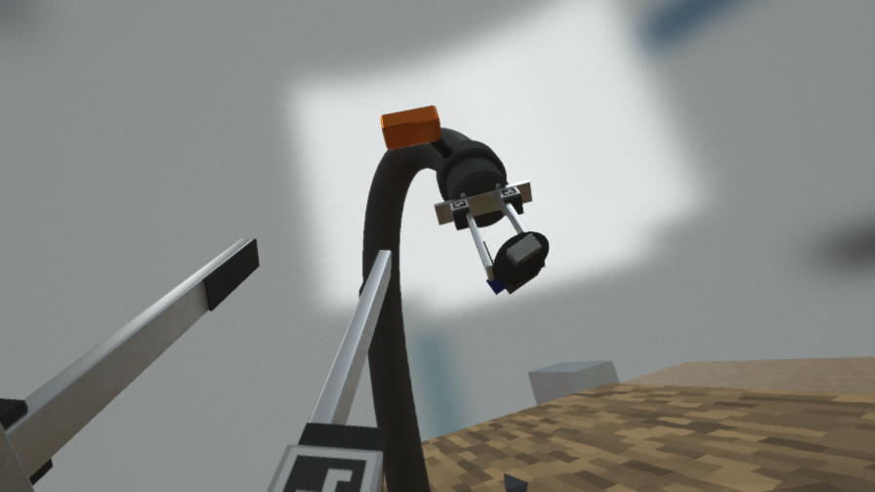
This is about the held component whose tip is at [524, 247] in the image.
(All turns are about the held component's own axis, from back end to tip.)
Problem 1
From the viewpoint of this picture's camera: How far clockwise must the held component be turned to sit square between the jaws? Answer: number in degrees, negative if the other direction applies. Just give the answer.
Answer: 21

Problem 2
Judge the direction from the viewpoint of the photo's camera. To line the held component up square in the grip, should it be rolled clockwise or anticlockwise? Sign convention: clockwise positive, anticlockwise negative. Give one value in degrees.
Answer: 21
